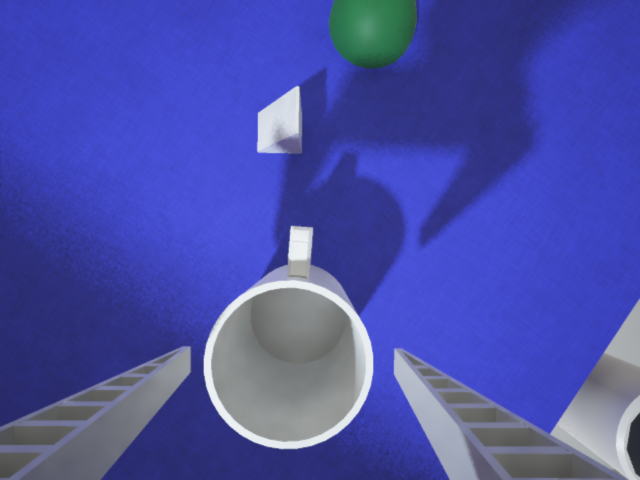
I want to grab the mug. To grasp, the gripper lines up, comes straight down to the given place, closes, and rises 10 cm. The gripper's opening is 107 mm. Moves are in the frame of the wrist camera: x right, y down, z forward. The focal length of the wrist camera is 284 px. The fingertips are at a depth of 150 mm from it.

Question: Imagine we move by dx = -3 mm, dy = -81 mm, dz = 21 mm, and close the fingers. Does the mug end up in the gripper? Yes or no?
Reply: No
